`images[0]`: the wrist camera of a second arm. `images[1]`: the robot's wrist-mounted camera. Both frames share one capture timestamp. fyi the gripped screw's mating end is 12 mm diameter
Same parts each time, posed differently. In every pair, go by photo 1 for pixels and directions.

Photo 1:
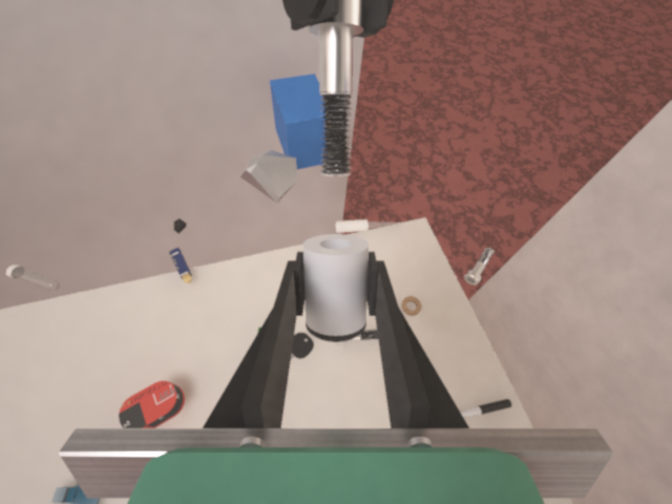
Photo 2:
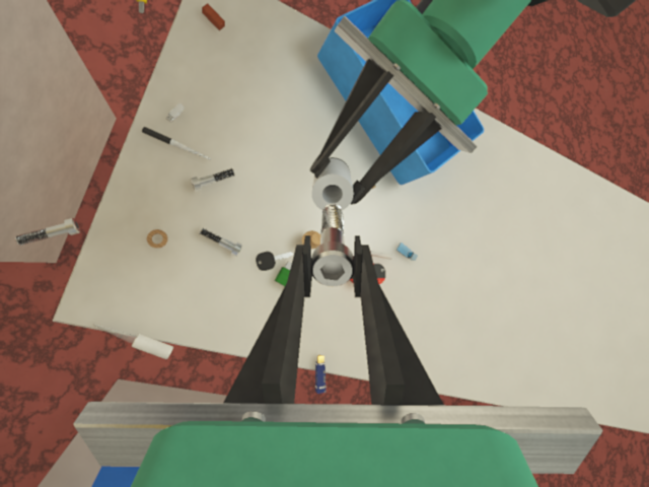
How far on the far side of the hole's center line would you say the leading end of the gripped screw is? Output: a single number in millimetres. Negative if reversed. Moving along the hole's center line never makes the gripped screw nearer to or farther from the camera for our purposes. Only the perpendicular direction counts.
0.0

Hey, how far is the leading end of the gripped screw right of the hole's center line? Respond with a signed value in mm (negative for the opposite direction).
0.0
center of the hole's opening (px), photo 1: x=335, y=243
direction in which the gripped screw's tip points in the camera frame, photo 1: [0.00, 0.95, 0.32]
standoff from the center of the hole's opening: 27.9 mm

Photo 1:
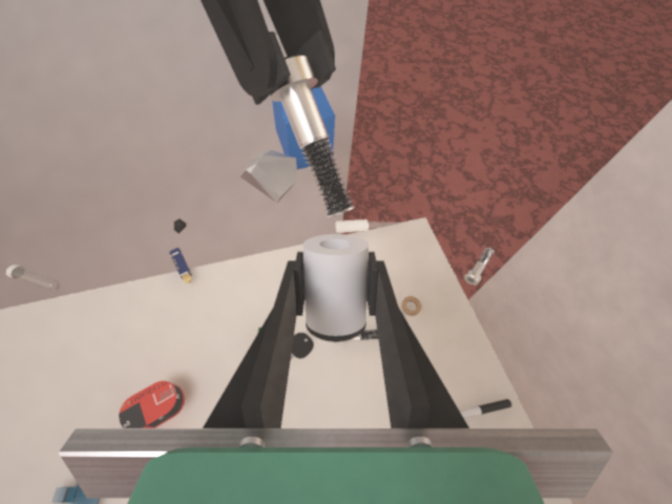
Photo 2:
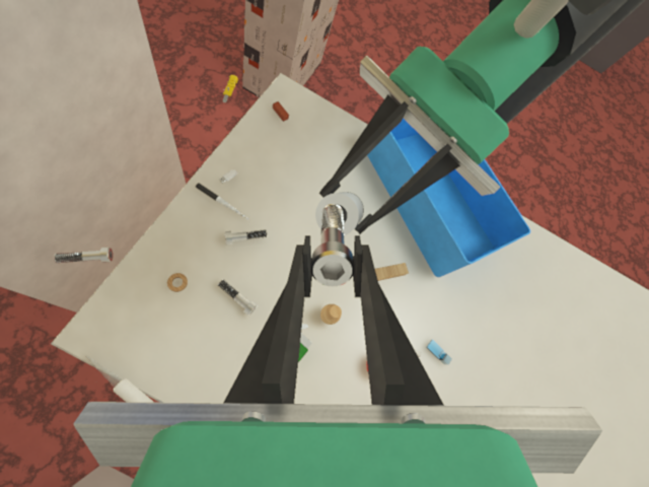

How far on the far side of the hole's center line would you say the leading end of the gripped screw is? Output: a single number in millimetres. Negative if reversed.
-1.8

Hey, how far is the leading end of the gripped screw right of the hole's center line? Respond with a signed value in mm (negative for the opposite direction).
+2.1
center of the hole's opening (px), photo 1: x=335, y=243
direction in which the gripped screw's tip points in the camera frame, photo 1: [0.36, 0.92, 0.17]
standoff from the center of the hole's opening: 13.6 mm

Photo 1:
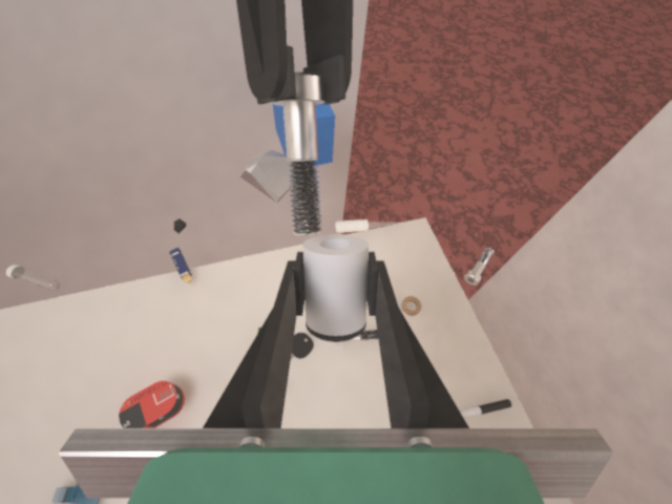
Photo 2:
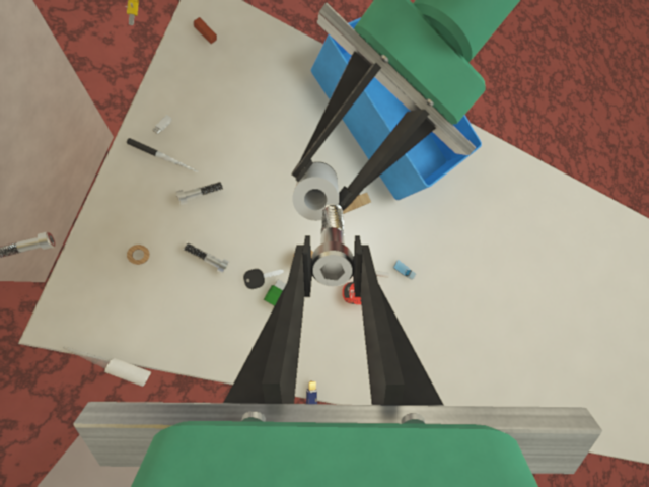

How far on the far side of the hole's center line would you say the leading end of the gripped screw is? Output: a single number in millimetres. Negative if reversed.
-1.0

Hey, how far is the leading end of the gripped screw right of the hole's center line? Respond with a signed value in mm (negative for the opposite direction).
-11.4
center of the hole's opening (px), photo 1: x=335, y=243
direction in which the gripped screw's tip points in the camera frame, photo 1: [0.04, 0.96, 0.27]
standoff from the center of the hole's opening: 5.4 mm

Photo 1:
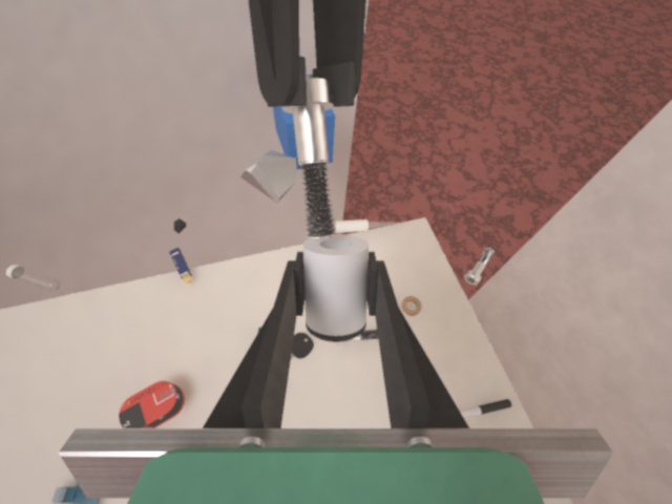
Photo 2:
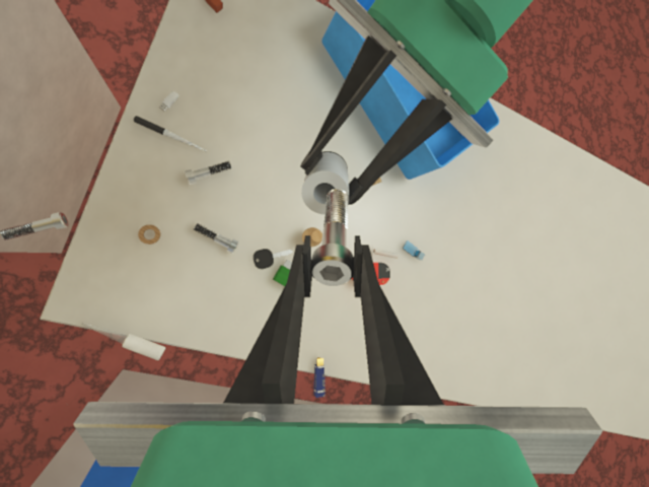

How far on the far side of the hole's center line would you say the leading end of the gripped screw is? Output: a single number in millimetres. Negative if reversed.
-4.3

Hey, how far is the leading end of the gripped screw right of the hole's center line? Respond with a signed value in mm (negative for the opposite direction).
-5.8
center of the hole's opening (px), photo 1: x=335, y=243
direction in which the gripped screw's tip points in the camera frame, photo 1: [0.09, 0.98, 0.17]
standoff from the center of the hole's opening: 4.5 mm

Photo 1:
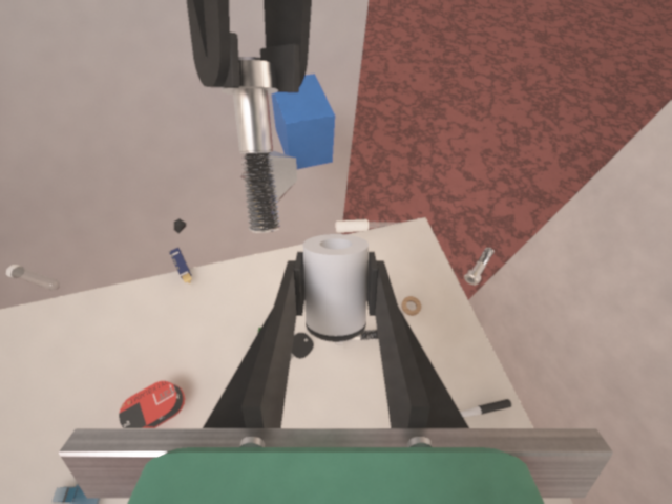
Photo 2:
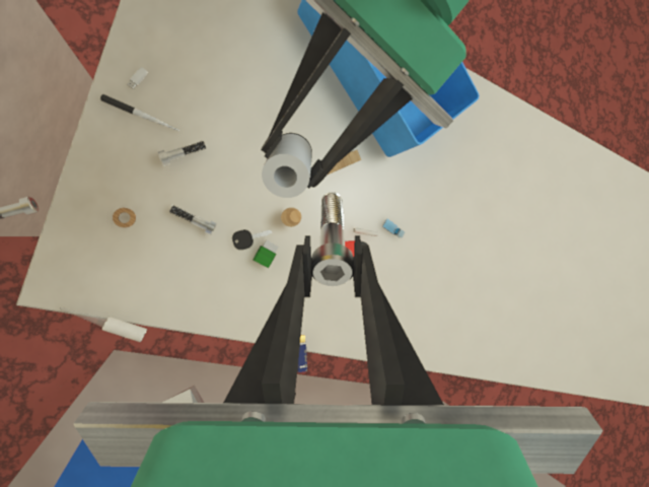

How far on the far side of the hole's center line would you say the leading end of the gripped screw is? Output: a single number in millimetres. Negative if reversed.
-5.6

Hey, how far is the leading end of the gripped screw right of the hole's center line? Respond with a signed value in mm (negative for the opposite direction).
-27.6
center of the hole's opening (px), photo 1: x=335, y=243
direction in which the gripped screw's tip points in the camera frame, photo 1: [0.04, 0.96, 0.27]
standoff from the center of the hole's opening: 8.6 mm

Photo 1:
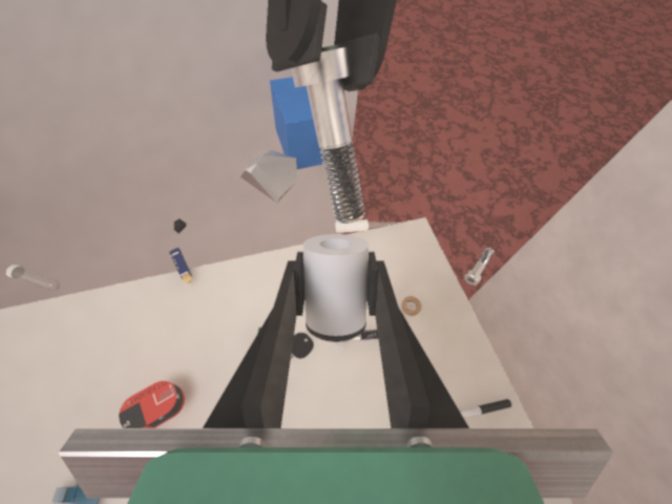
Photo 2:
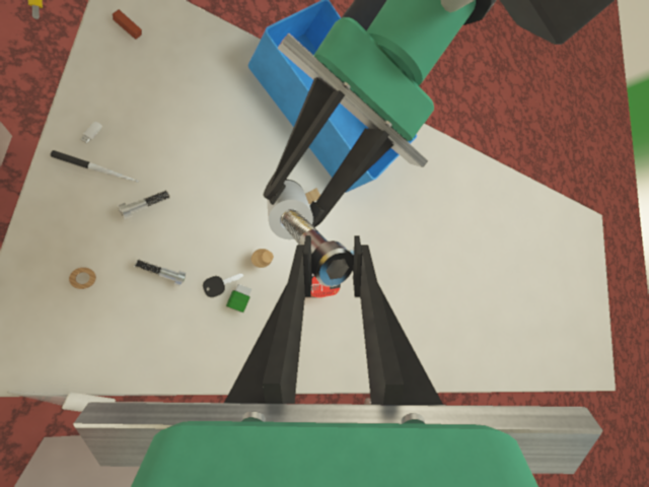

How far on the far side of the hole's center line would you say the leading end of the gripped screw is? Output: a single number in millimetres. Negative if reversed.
-5.0

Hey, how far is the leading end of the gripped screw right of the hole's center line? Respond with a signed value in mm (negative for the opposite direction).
+5.4
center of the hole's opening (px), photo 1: x=335, y=243
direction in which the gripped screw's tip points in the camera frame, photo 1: [0.19, 0.86, 0.47]
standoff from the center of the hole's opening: 12.5 mm
